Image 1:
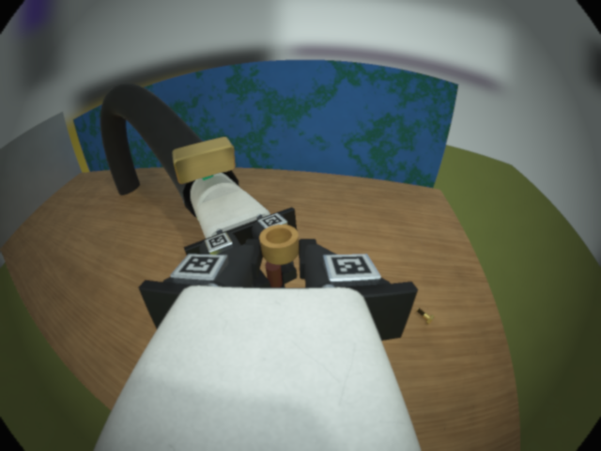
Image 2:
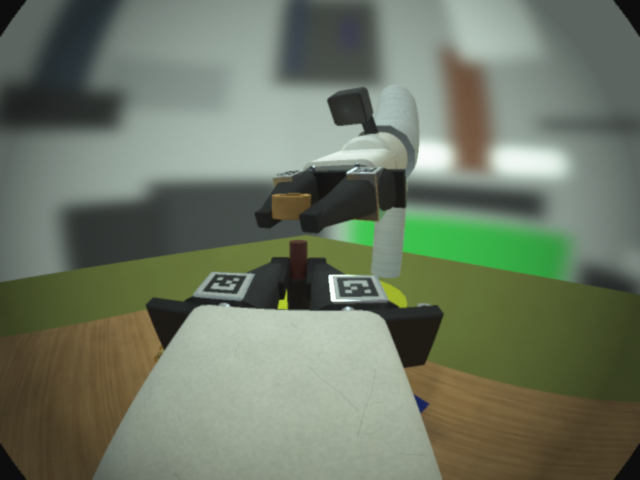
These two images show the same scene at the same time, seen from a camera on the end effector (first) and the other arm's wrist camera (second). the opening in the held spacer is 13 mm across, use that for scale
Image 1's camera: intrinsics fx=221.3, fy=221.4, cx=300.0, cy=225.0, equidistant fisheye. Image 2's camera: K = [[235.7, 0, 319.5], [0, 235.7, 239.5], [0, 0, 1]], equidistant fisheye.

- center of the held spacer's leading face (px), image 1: (280, 252)
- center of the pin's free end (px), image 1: (272, 264)
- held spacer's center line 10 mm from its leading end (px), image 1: (278, 236)
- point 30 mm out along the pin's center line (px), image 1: (267, 223)
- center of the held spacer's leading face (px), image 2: (291, 216)
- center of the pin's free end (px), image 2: (298, 241)
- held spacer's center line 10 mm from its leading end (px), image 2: (291, 196)
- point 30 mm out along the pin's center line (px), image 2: (298, 179)
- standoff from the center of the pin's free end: 12 mm
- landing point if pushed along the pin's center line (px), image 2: (291, 240)
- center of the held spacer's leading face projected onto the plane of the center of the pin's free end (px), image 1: (281, 266)
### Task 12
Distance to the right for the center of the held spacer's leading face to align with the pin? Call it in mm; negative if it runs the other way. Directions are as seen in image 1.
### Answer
-5
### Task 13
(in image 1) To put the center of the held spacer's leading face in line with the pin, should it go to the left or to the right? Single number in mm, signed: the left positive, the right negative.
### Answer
+5
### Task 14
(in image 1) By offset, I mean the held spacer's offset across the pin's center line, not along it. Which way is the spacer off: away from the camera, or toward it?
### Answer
toward
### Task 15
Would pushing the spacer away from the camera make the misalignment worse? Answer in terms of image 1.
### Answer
No
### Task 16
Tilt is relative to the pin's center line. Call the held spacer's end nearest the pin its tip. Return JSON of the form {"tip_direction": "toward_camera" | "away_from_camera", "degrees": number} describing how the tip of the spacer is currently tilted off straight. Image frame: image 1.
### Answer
{"tip_direction": "toward_camera", "degrees": 5}
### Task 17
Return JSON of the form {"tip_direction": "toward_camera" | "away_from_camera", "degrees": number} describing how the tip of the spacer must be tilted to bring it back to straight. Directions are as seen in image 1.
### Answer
{"tip_direction": "away_from_camera", "degrees": 5}
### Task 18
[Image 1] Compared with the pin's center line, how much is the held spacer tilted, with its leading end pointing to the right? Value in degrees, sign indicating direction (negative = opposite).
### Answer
+2
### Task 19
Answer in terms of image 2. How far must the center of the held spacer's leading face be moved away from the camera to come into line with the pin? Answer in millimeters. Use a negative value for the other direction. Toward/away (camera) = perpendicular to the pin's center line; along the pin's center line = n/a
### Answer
-4
